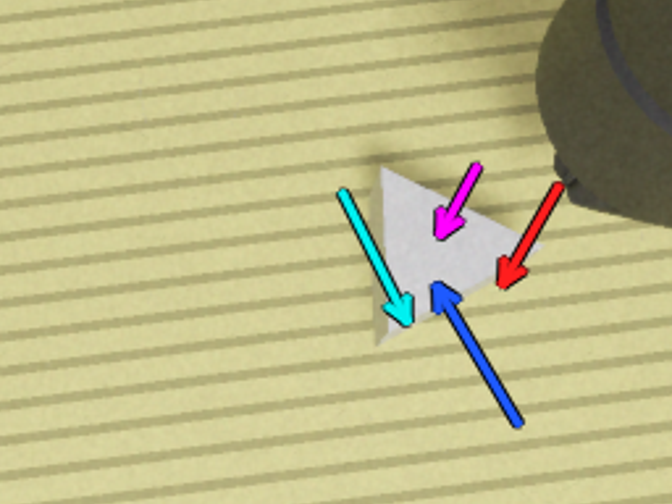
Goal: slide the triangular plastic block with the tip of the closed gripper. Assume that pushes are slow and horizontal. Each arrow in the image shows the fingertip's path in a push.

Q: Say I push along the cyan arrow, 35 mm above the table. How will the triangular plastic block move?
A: It slides, and turns counterclockwise by about 20° (seen from above).
